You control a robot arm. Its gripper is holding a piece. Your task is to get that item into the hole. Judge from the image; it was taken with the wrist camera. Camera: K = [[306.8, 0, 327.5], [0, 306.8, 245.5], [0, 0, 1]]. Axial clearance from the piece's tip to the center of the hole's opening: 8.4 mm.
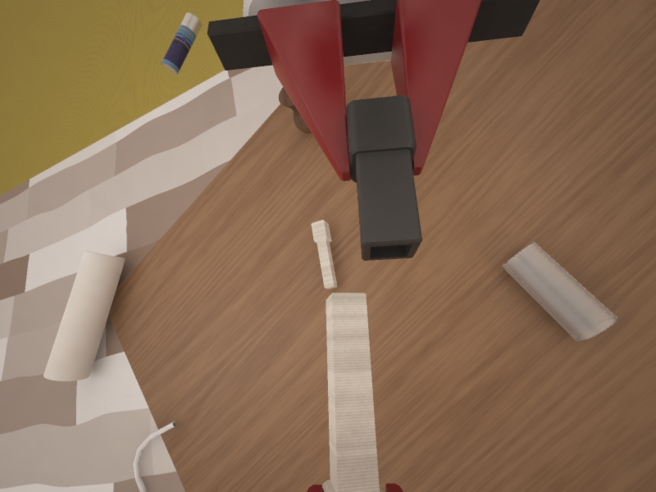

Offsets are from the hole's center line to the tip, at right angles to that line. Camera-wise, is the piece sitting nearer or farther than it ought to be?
farther
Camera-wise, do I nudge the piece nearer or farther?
nearer
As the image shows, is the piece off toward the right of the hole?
No
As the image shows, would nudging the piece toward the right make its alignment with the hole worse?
No
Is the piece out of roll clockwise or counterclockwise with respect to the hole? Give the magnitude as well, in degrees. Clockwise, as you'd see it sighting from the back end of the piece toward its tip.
clockwise, 16°
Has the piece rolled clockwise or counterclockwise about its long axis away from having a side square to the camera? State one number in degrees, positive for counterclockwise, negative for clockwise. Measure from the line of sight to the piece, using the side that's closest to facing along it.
-13
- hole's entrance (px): [389, 252]
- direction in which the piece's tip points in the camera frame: [-0.03, -0.94, 0.33]
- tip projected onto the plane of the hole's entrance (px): [343, 259]
